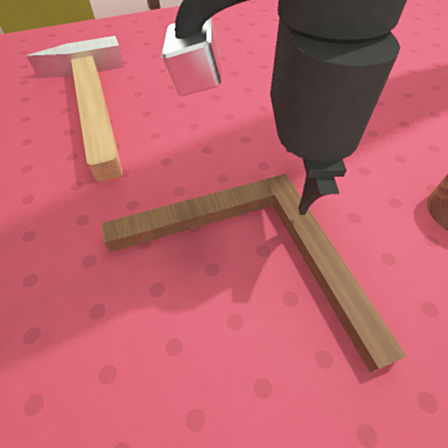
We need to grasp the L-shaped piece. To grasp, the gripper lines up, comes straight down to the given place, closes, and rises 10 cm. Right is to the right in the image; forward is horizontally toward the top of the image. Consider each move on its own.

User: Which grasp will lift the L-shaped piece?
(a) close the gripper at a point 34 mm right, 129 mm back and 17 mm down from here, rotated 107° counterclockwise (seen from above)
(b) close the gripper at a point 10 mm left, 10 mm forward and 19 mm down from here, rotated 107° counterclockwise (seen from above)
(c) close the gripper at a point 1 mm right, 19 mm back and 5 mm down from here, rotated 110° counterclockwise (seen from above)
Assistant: (a)

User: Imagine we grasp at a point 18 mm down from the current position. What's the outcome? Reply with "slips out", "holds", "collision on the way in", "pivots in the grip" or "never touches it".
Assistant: collision on the way in

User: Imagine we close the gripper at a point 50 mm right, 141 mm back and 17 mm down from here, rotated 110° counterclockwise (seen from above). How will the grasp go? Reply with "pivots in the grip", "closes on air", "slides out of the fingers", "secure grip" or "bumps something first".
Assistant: closes on air

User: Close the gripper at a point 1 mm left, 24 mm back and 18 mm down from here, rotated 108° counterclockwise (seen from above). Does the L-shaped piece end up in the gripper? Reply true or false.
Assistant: true

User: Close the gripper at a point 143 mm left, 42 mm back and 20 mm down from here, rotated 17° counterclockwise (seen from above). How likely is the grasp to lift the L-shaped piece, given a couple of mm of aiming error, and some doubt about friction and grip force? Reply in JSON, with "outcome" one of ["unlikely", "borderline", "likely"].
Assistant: {"outcome": "likely"}

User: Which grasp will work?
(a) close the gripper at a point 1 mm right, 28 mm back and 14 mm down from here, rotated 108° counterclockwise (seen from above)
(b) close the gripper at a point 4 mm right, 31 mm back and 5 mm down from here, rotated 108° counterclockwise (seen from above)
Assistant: (a)

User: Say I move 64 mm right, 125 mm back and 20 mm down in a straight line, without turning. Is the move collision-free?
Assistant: No.
